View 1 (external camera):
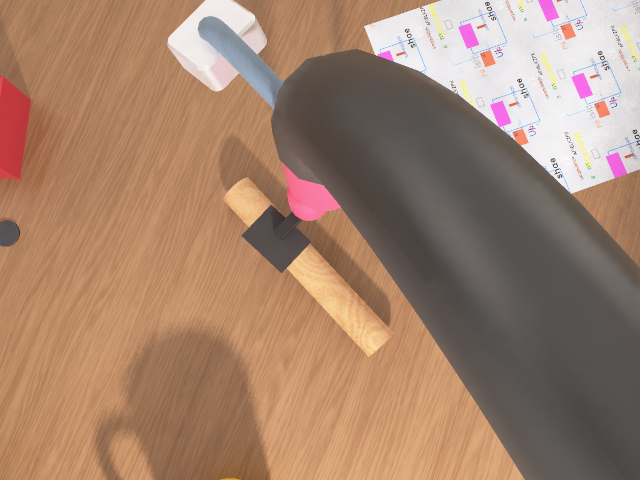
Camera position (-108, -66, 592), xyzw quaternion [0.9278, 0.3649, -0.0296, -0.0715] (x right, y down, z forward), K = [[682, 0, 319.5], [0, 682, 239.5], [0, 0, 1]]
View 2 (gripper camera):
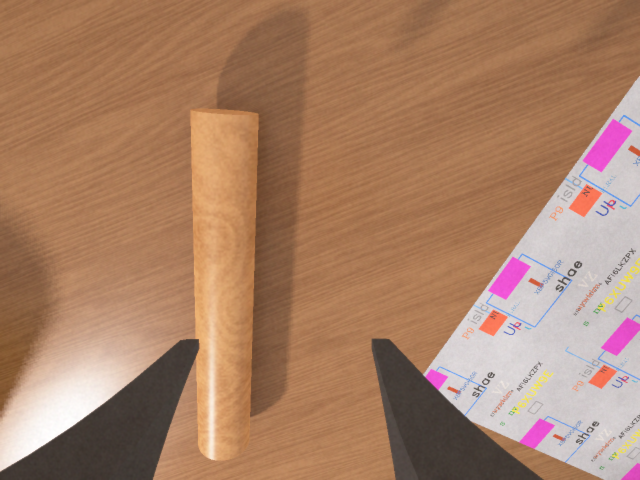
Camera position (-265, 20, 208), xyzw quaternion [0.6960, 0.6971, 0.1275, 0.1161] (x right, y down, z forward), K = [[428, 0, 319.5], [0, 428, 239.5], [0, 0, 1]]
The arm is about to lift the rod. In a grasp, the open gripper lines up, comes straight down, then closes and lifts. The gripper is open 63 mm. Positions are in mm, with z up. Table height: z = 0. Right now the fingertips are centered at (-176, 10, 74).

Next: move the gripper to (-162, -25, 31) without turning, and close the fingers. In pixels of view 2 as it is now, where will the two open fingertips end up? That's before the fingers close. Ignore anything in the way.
(149, 318) and (284, 317)

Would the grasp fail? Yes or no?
Yes

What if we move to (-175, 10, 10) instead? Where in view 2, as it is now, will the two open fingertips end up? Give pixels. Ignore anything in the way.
(230, 274) and (355, 274)

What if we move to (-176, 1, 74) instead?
(174, 343) and (347, 342)
